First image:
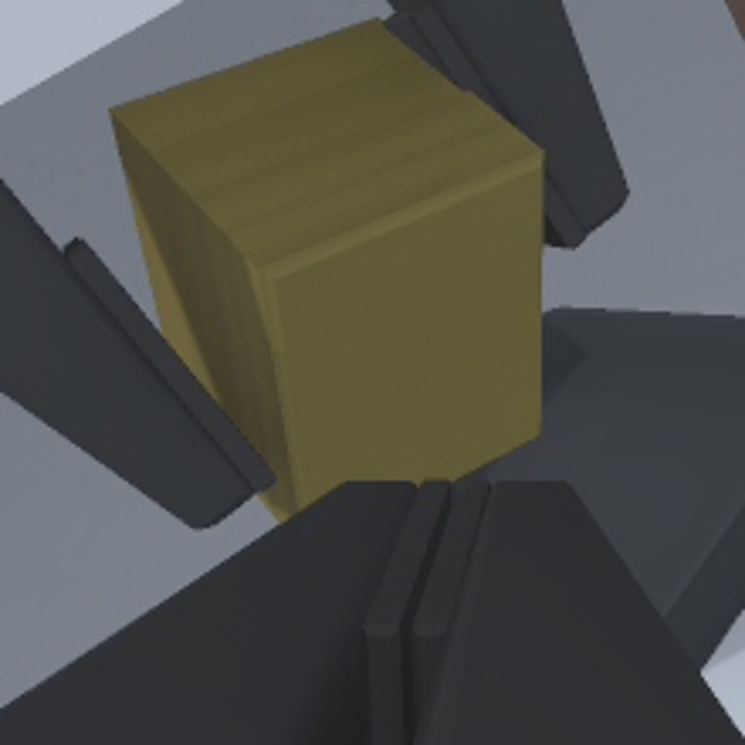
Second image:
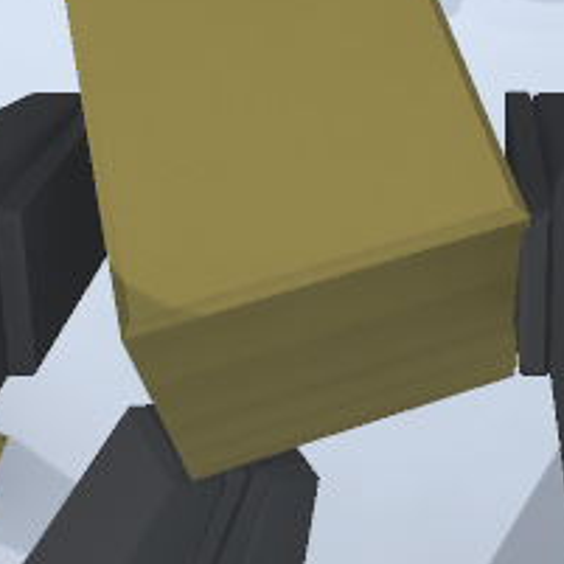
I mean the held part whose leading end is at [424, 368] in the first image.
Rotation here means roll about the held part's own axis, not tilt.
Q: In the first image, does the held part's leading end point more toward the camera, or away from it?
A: toward
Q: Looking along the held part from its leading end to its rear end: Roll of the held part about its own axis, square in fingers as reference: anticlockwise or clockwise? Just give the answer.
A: clockwise
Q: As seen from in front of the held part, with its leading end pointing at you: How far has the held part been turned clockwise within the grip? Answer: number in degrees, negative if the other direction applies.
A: 18.4
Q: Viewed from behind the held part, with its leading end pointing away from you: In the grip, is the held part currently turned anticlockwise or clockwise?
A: anticlockwise
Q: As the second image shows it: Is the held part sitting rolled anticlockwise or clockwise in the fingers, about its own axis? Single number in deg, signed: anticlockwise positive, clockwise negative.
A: 18.4
